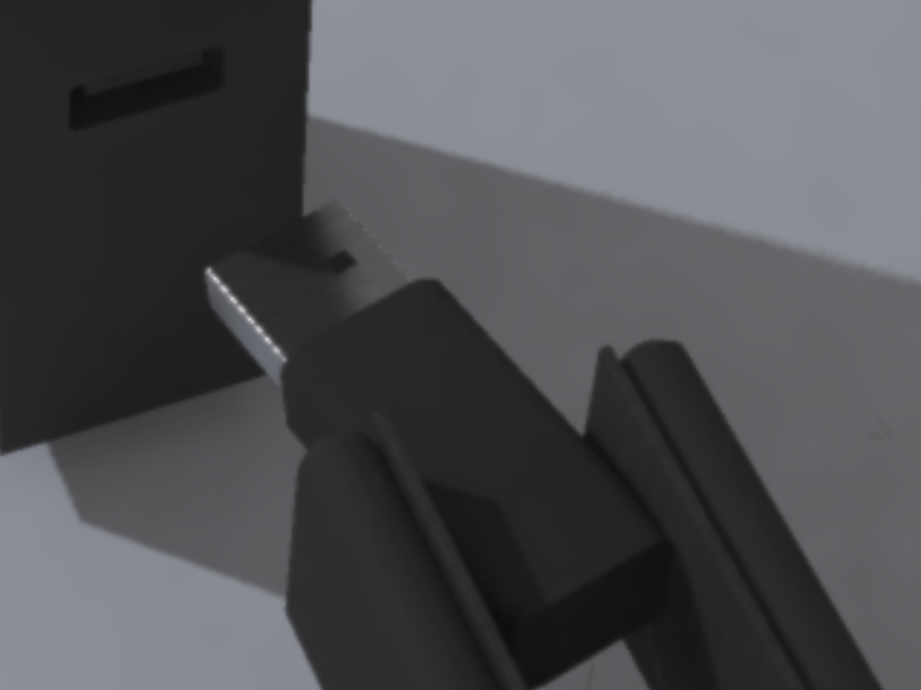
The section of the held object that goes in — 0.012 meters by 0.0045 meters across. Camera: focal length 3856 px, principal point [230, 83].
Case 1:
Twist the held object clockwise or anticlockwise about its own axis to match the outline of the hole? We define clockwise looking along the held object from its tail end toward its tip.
Clockwise

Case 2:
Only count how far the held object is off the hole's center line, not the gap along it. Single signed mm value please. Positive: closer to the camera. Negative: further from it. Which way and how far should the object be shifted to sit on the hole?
6

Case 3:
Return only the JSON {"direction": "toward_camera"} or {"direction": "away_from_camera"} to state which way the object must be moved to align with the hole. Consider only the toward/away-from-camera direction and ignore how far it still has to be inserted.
{"direction": "toward_camera"}

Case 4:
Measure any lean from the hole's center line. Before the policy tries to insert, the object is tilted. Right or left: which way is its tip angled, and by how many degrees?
Left, 12 degrees

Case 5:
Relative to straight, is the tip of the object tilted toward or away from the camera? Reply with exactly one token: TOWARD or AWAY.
AWAY

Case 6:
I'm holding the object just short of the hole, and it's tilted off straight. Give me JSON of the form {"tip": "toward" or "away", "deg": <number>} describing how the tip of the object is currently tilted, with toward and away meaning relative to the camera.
{"tip": "away", "deg": 2}

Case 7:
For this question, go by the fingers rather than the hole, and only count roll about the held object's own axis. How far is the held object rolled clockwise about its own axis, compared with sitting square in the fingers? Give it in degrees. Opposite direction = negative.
-7

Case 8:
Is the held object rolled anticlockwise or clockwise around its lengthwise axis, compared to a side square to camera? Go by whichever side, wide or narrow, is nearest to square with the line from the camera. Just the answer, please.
Clockwise
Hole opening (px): [147, 89]
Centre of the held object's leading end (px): [273, 251]
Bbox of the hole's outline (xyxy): [69, 45, 224, 132]
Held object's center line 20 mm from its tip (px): [420, 419]
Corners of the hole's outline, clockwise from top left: [69, 88], [224, 45], [223, 89], [70, 132]
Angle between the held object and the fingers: 12°
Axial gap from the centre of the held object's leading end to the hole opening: 0.014 m
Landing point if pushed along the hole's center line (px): [205, 116]
